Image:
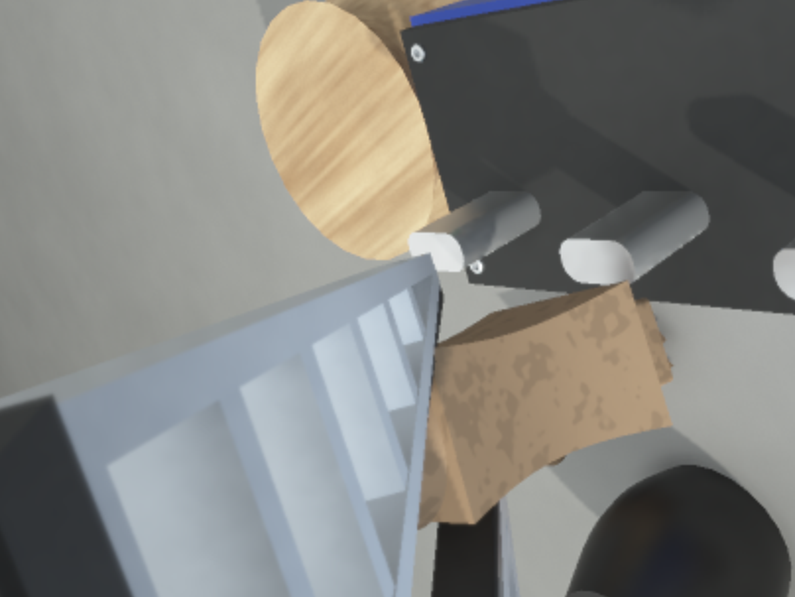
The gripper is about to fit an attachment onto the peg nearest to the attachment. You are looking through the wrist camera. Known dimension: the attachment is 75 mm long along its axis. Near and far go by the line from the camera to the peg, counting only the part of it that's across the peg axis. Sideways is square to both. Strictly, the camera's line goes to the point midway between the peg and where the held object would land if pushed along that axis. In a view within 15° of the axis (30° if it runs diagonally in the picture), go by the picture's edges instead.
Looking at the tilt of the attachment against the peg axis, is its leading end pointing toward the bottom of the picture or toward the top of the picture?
down
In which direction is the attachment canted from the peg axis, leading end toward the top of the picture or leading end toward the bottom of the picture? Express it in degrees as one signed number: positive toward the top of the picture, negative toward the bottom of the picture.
-12
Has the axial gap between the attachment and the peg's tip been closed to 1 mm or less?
no
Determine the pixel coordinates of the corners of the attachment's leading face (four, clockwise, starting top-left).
(565, 314), (649, 296), (675, 380), (587, 390)
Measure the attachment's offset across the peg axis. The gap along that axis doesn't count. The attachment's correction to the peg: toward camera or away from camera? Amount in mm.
Away from camera, 1.8 mm.
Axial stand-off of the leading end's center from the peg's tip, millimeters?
9.0 mm
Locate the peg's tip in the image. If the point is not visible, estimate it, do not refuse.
(596, 262)
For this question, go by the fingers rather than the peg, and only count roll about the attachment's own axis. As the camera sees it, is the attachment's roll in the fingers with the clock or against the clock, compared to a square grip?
against the clock
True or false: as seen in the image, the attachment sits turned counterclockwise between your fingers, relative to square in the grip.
True
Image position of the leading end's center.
(617, 345)
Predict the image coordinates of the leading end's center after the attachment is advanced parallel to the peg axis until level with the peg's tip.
(648, 321)
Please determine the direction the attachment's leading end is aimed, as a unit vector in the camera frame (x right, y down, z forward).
[0.77, -0.12, 0.62]
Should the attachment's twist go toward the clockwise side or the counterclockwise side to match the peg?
clockwise
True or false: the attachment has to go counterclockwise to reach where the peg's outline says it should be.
False.
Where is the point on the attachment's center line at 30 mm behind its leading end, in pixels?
(472, 403)
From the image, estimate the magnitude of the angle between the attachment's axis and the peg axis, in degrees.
12°
